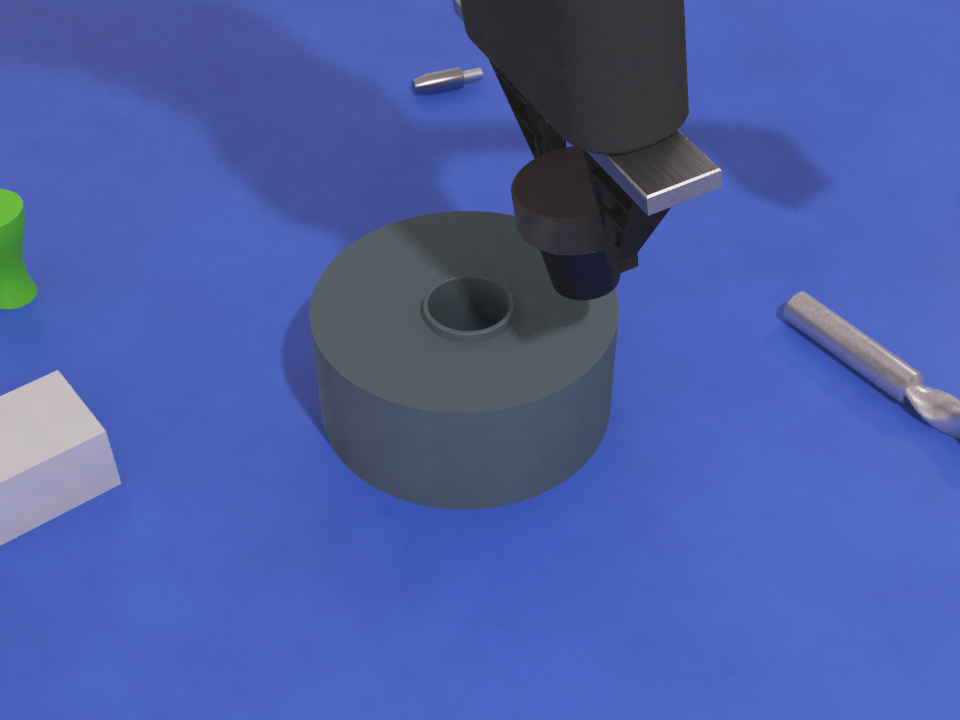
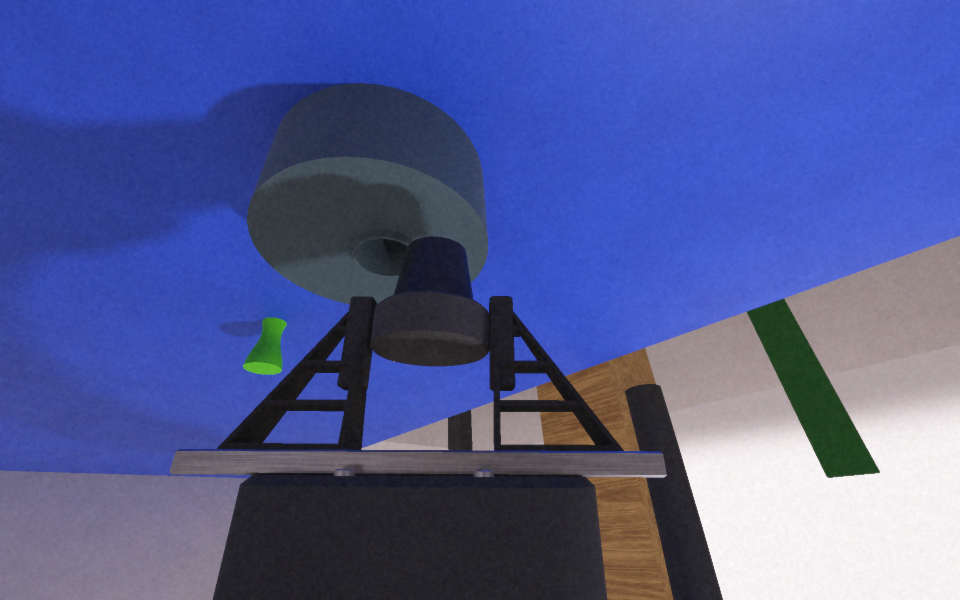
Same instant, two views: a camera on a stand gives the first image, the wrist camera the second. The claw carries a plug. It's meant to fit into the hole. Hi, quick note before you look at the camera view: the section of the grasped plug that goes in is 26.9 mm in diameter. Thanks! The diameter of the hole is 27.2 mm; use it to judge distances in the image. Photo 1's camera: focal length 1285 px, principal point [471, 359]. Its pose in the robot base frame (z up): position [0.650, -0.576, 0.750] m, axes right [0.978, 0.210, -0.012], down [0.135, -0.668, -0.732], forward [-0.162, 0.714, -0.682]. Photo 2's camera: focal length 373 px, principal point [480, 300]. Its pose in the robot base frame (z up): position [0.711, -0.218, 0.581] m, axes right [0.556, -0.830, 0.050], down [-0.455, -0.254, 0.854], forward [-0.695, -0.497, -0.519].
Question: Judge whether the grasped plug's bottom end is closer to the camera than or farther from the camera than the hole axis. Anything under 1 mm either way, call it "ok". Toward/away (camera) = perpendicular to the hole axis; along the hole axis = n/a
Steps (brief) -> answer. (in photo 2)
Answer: Photo 2: leading end at [436, 253], hole at [386, 258]
Photo 1: leading end at [585, 278], hole at [468, 303]
Let g be the gap along the axis, d the offset away from photo 2's camera, and s the offset to the right in photo 2
s ≈ 19.5 mm
In photo 2 it looks -4.2 mm out along the axis: 0.8 g + 0.6 d - 0.04 s = -4.2
In photo 1 it looks 36.5 mm across the axis (right is positive): -0.99 d + 0.17 s = 36.5
Solving: g = 20.9 mm, d = -33.5 mm
So: closer

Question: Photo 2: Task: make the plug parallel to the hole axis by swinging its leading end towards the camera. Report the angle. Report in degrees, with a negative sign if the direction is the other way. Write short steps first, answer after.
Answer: Leading end at [436, 253]
30 mm back along its center line: [431, 332]
If it were straight, that would be at [435, 327]
The difference has a component of 5.9 px farther from the camera
At about 1.43 px/mm, that's 5.9 / 1.43 = 4.1 mm
Its tail end leans asin(4.1 / 30) = 8° that way, so its leading end points closer to the camera
So: -8

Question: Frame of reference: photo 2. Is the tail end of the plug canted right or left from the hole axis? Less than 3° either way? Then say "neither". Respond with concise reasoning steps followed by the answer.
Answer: Leading end at [436, 253]
30 mm back along its center line: [431, 332]
If it were straight, that would be at [435, 327]
The difference has a component of 2.6 px left
At about 3.12 px/mm, that's 2.6 / 3.12 = 0.8 mm
Its tail end leans asin(0.8 / 30) = 2° that way, so its leading end points right
So: neither
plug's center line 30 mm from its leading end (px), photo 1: [576, 199]
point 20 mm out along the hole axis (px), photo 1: [467, 255]
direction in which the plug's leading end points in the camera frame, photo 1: [0.15, 0.73, 0.67]
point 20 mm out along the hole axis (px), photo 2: [382, 296]
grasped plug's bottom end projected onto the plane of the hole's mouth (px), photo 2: [437, 209]
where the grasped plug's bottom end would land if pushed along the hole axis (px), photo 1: [582, 329]

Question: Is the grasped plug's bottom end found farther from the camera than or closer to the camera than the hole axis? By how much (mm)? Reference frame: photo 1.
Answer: closer, 11.5 mm
